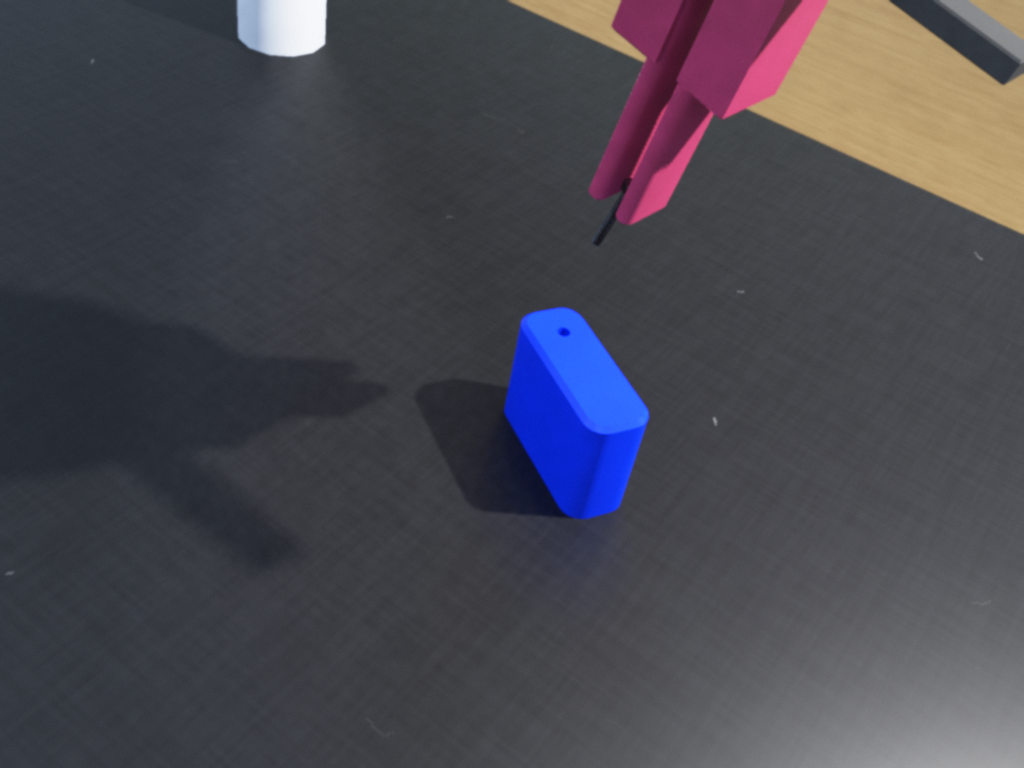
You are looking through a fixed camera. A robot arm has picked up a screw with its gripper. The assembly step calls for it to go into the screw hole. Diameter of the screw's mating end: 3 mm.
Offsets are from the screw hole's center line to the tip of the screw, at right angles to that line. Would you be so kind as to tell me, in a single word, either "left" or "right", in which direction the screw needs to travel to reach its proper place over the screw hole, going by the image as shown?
left
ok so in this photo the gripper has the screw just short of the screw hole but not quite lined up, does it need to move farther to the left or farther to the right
farther to the left
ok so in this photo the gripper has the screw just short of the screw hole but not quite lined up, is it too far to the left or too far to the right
too far to the right
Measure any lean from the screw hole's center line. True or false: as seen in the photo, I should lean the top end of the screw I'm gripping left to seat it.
True
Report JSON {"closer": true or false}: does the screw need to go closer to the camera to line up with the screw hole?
{"closer": true}
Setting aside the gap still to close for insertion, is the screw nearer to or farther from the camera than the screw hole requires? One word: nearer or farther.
farther
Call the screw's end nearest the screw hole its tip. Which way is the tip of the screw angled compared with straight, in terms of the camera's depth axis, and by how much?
Away from the camera, 8°
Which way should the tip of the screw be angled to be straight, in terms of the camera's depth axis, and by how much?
Toward the camera, 8°
